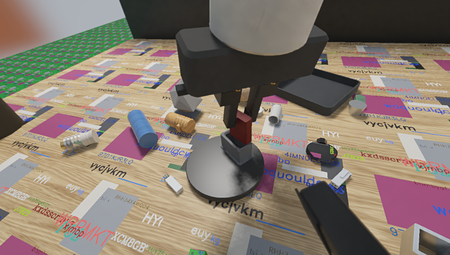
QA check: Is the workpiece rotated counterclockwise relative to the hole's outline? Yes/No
Yes

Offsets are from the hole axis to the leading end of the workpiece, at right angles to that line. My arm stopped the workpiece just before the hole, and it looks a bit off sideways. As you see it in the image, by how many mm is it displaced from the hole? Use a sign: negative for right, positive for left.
-6.3 mm

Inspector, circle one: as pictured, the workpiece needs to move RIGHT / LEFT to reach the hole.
Left

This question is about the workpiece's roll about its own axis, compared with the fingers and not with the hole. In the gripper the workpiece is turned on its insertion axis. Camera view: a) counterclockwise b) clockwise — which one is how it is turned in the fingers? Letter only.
a

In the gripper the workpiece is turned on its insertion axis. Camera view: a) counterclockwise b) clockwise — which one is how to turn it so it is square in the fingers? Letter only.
b
